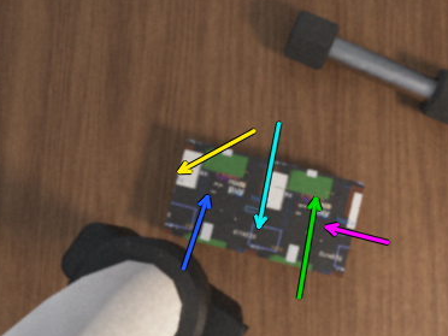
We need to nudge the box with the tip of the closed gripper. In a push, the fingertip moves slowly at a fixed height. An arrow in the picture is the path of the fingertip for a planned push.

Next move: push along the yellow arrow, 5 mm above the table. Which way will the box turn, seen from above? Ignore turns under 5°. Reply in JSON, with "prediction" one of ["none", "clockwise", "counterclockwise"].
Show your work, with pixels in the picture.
The push goes from [254, 131] to [179, 171].
In the picture, it goes mostly left.
The center of mass is at [262, 209].
The push's line passes above the center of mass.
Pushing left, above the center of mass, turns it counterclockwise.
Answer: {"prediction": "counterclockwise"}
